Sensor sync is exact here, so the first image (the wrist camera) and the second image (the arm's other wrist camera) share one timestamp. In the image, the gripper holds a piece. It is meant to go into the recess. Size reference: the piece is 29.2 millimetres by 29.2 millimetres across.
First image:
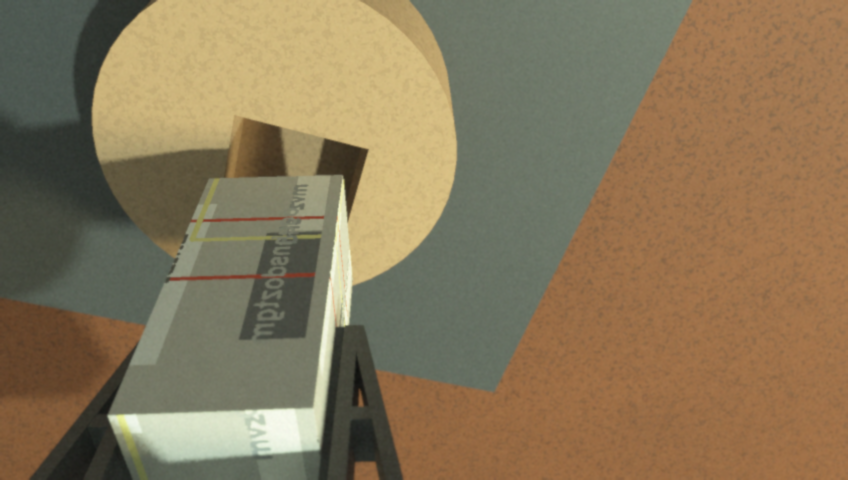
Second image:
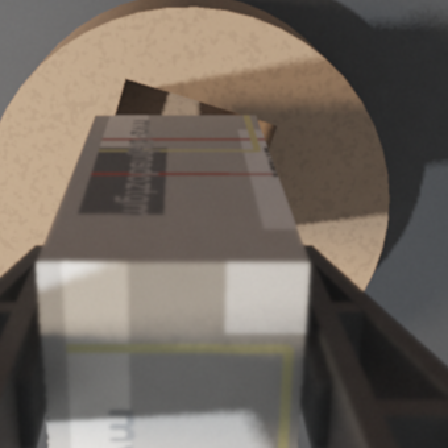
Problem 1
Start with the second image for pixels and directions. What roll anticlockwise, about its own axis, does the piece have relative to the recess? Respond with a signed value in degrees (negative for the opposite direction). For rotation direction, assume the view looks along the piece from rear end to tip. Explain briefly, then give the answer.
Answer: Across its tip, its midline runs from [98, 190] to [253, 191]
Matched to the recess, that would run from [101, 168] to [248, 213]
So it's rolled about 18° anticlockwise
Answer: 18
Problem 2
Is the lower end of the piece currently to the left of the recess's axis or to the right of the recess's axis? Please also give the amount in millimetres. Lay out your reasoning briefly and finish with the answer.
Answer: Tip at [175, 191], recess at [178, 175]
Gap along the axis ≈ 16.0 mm
Pushed straight in, it lands at [175, 166]
Its miss has a component of 2.5 px to the left
Scale that way ≈ 4.83 px/mm
Offset = 2.5 / 4.83 = 0.5 mm
Answer: 0.5 mm left
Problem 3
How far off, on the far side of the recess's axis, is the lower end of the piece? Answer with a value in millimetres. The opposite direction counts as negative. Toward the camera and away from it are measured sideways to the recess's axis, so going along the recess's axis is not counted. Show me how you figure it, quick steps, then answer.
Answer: The second image: tip at [175, 191], recess at [178, 175]
The first image: tip at [284, 231], recess at [290, 188]
Let g be the gap along the axis, d the offset away from the second image's camera, and s the offset to the right in the second image
s ≈ -0.5 mm
In the second image it looks 2.9 mm out along the axis: 0.3 g + 0.95 d = 2.9
In the first image it looks 9.9 mm out along the axis: 0.53 g - 0.8 d + 0.28 s = 9.9
Solving: g = 15.9 mm, d = -2.0 mm
Answer: -2.0
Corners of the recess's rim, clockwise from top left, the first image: [234, 114], [369, 149], [339, 253], [215, 225]
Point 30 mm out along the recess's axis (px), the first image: [272, 261]
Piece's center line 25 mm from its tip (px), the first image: [268, 301]
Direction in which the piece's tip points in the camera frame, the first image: [-0.04, -0.57, 0.82]
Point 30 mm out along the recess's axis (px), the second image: [178, 227]
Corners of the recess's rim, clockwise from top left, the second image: [125, 78], [277, 126], [226, 264], [82, 222]
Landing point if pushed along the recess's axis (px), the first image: [293, 195]
